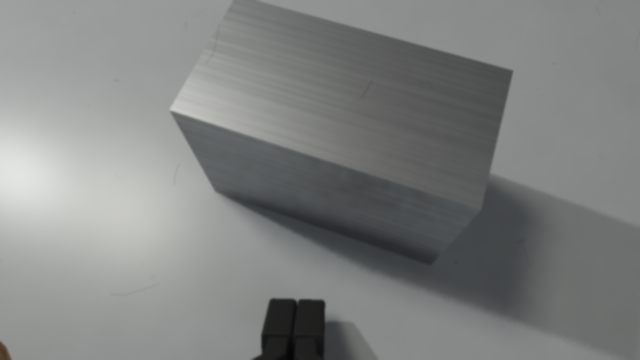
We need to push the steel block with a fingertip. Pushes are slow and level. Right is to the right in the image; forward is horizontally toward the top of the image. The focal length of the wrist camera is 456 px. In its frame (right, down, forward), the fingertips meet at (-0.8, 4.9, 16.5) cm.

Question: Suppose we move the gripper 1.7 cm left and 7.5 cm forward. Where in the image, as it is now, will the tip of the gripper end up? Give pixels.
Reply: (261, 136)

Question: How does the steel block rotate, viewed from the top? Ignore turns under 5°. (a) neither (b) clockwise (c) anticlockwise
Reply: b

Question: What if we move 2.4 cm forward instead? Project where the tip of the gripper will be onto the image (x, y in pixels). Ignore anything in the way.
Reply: (298, 252)
